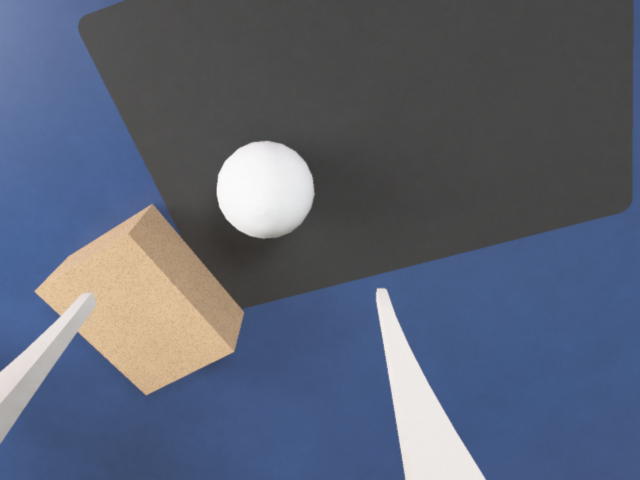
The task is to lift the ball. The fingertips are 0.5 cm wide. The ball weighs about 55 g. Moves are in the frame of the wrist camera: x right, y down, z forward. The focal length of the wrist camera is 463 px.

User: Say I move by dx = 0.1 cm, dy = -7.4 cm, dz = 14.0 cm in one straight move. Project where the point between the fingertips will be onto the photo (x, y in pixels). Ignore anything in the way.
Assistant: (280, 141)

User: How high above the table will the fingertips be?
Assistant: 1.2 cm

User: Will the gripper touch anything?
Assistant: No.
